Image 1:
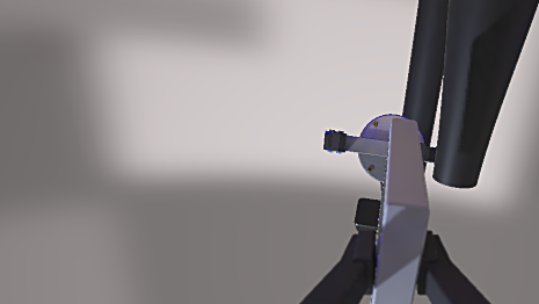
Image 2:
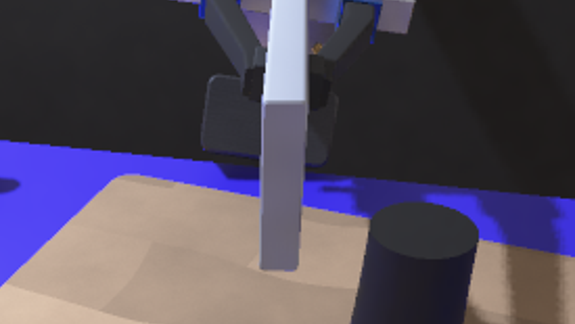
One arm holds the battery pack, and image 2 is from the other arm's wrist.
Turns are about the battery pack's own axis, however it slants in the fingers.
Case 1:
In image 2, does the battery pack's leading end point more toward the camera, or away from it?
toward
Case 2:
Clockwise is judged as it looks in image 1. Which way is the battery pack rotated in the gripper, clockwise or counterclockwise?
clockwise
